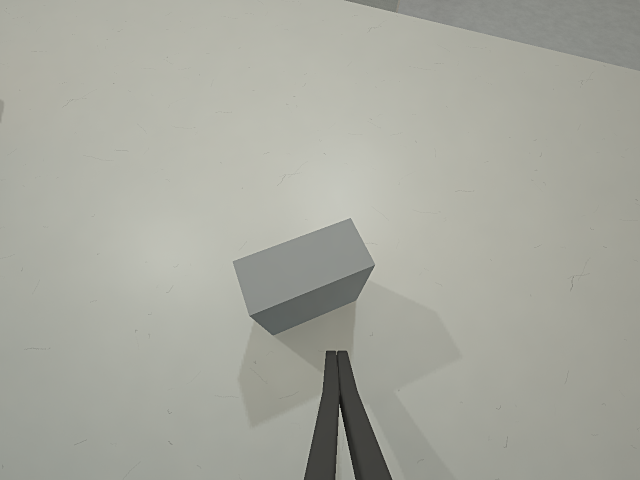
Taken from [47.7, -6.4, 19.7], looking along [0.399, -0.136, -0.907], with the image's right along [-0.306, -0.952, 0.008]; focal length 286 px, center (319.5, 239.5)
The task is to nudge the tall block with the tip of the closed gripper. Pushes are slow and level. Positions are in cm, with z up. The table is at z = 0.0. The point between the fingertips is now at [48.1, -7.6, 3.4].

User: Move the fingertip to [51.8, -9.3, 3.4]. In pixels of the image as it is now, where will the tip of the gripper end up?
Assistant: [342, 283]

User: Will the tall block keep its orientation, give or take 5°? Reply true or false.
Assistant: false

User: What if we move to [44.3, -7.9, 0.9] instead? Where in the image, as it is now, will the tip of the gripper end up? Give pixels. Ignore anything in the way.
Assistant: [360, 429]

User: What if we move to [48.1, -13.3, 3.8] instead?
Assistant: [436, 323]

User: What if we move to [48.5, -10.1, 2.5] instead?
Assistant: [374, 337]

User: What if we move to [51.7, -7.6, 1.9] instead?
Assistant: [315, 300]

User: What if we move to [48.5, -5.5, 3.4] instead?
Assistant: [296, 363]

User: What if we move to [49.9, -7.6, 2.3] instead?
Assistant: [325, 327]
